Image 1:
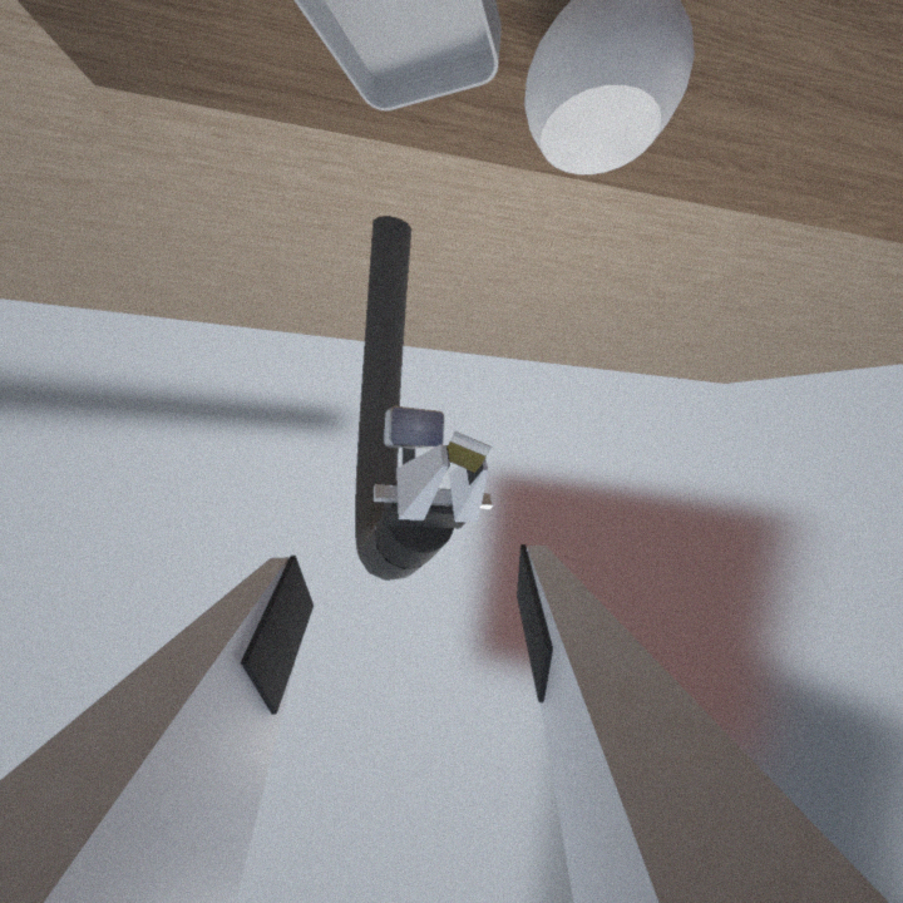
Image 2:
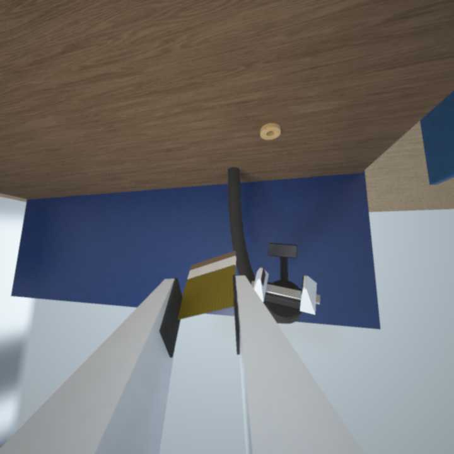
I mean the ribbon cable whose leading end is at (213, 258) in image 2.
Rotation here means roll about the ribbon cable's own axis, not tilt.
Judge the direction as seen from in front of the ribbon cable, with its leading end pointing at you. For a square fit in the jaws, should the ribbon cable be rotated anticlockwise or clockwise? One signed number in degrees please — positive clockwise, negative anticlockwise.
-24

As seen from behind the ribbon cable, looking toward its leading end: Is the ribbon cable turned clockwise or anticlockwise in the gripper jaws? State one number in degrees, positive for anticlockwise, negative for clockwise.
24

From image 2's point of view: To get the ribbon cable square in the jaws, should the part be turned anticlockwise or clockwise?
Clockwise

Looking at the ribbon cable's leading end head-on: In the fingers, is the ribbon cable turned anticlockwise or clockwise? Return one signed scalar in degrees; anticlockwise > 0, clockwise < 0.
-24
